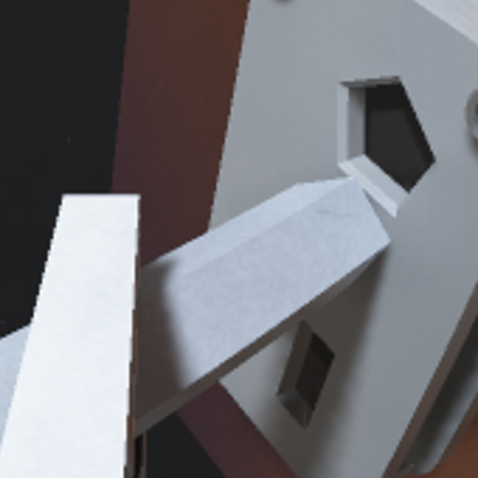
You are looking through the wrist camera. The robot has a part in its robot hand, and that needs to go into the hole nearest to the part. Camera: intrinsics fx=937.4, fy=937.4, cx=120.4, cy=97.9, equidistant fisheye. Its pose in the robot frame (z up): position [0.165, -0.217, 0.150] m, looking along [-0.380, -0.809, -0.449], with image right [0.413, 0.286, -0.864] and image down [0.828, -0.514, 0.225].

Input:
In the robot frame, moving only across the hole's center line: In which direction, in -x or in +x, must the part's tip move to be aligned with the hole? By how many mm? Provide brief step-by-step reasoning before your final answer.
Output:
Move down in the image ≈ -7.9 mm, along [0.97, -0.24, 0.00]
Move away from the camera ≈ -10.7 mm, along [-0.24, -0.97, 0.00]
x: -7.9 × 0.97 + -10.7 × -0.24 = -5.1 mm
Final answer: 5.1 mm -x

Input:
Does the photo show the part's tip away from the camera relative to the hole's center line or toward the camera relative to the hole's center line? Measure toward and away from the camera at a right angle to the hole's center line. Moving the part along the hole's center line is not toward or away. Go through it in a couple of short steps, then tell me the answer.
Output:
Tip at (337, 227), hole at (379, 141)
Gap along the axis ≈ 2.4 mm
Pushed straight in, it lands at (351, 221)
Its miss has a component of 55.1 px away from the camera
Scale that way ≈ 5.16 px/mm
Offset = 55.1 / 5.16 = 10.7 mm
Final answer: Away

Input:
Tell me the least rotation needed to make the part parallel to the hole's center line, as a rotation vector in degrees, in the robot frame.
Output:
[14, -10, 0]

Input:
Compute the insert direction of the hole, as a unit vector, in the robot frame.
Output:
[0.00, 0.00, -1.00]

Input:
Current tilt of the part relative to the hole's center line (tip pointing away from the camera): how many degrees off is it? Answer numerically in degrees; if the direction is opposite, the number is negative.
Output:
16

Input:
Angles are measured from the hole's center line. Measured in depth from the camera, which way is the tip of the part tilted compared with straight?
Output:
Away from the camera

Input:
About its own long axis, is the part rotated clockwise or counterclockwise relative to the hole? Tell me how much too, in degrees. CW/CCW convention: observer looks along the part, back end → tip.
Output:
2° counterclockwise

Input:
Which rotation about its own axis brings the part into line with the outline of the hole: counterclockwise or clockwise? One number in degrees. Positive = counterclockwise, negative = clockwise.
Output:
-2

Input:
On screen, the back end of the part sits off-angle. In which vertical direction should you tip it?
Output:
Up

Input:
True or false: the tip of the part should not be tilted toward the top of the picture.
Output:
True

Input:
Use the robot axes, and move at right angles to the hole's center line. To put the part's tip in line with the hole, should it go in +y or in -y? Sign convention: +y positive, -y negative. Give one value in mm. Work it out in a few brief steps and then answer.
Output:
Move down in the image ≈ -7.9 mm, along [0.97, -0.24, 0.00]
Move away from the camera ≈ -10.7 mm, along [-0.24, -0.97, 0.00]
y: -7.9 × -0.24 + -10.7 × -0.97 = 12.3 mm
Final answer: 12.3
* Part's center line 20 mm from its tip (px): (242, 288)
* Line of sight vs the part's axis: 38°
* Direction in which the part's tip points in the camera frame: [0.68, -0.23, 0.69]
